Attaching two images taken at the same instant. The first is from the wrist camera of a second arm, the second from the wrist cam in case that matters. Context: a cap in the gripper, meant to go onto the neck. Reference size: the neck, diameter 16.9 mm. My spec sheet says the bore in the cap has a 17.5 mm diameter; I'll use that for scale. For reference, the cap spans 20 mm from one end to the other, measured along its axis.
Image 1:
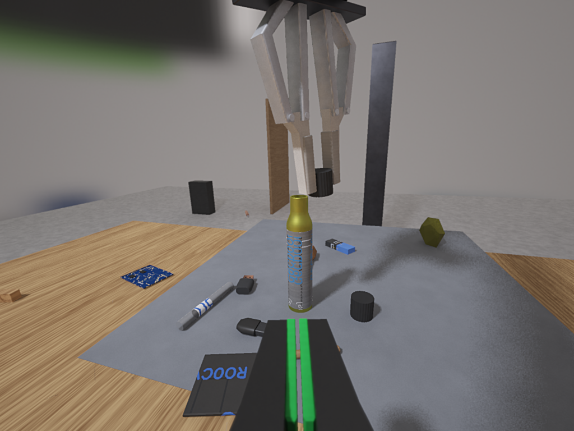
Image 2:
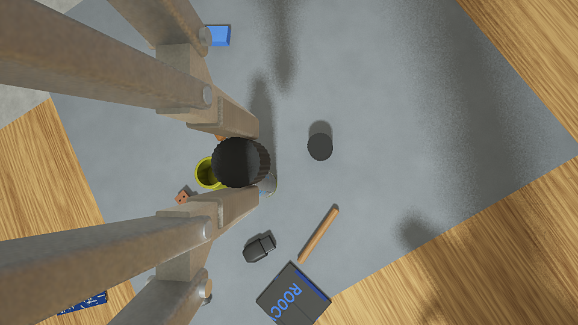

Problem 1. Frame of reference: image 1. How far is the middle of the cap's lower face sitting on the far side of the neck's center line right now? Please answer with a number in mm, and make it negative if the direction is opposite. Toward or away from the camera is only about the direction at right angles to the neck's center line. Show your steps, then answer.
Image 1: leading end at (320, 193), neck at (299, 196)
Image 2: leading end at (249, 162), neck at (209, 172)
Let g be the gap along the axis, d the offset away from image 1's camera, and s the offset to the right in image 1
s ≈ 19.4 mm
In image 1 it looks 2.1 mm out along the axis: 0.98 g + 0.2 d - 0.01 s = 2.1
In image 2 it looks -17.1 mm out along the axis: 0.43 g + 0.74 d - 0.52 s = -17.1
Solving: g = 4.8 mm, d = -12.3 mm
Answer: -12.3
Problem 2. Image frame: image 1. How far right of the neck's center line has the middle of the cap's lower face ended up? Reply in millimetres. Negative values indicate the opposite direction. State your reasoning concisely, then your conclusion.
Leading end at (320, 193), neck at (299, 196)
Gap along the axis ≈ 4.8 mm
Pushed straight on, it lands at (320, 198)
Its miss has a component of 21.6 px right
Scale that way ≈ 1.11 px/mm
Offset = 21.6 / 1.11 = 19.5 mm
Answer: +19.5
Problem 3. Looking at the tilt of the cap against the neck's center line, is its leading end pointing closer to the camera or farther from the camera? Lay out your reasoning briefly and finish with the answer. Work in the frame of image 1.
If it were straight, the cap would be seen about 79° from end-on
It's seen about 73° from end-on
Its back end leans 79 - 73 = 6° closer to the camera, so its leading end points farther from the camera
Answer: farther
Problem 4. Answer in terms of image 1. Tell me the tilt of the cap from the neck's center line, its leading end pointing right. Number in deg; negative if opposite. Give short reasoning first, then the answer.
Leading end at (320, 193)
20 mm back along its center line: (319, 170)
If it were straight, that would be at (320, 170)
The difference has a component of 2.0 px left
At about 1.19 px/mm, that's 2.0 / 1.19 = 1.7 mm
Its back end leans asin(1.7 / 20) = 5° that way, so its leading end points right
Answer: +5
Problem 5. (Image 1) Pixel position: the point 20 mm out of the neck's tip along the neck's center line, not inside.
(298, 174)
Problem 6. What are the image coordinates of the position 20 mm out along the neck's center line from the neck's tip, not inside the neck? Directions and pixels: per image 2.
(189, 168)
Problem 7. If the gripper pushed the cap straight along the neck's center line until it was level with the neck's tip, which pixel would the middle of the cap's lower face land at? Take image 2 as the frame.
(251, 163)
